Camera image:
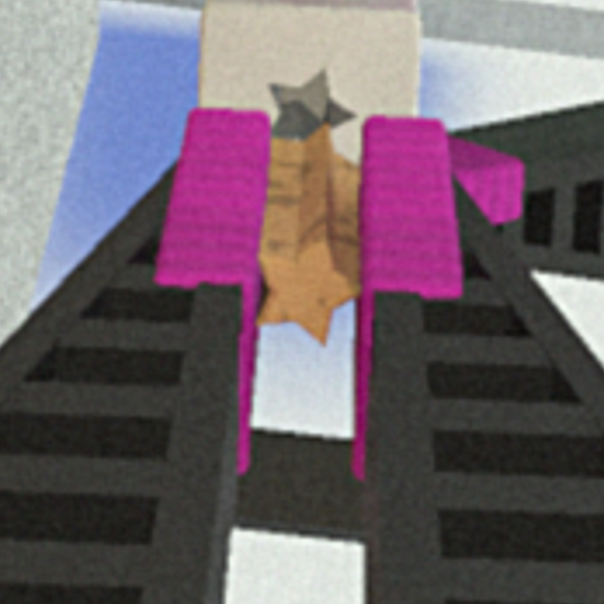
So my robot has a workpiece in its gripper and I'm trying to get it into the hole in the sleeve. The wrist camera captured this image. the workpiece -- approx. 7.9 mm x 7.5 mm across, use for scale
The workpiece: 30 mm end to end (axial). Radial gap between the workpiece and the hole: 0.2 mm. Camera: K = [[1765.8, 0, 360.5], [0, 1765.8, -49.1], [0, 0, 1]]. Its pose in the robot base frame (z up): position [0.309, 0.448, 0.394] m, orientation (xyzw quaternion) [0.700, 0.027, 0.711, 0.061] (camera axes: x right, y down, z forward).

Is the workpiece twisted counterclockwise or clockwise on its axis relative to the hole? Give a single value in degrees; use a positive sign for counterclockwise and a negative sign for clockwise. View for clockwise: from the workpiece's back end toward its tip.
2
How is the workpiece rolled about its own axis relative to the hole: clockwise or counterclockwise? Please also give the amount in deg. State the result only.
counterclockwise, 2°
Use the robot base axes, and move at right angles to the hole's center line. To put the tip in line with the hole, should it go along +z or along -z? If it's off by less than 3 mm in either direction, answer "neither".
neither
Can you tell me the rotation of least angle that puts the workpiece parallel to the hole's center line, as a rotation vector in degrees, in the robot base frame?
[0, 0, 0]
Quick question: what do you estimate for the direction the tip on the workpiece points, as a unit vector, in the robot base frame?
[0.99, 0.10, -0.01]
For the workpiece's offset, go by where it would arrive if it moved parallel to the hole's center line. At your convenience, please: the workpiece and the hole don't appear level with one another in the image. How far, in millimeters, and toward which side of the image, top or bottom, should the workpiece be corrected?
Toward the top, 2.3 mm
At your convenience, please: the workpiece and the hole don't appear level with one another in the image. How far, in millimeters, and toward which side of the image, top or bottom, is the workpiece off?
Toward the bottom, 2.3 mm
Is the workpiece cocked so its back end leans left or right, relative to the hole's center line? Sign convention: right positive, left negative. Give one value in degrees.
0
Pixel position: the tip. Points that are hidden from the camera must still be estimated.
(312, 166)
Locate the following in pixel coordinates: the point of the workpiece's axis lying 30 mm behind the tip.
(305, 291)
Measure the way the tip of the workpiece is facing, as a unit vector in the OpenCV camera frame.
[-0.01, -0.15, 0.99]
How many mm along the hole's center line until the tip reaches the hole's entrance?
Can't tell exactly from nearly end-on: roughly 0 to 11 mm. A side view would help.
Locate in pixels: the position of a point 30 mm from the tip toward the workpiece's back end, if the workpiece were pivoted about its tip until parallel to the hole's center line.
(305, 291)
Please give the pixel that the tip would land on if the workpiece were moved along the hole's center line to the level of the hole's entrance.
(313, 139)
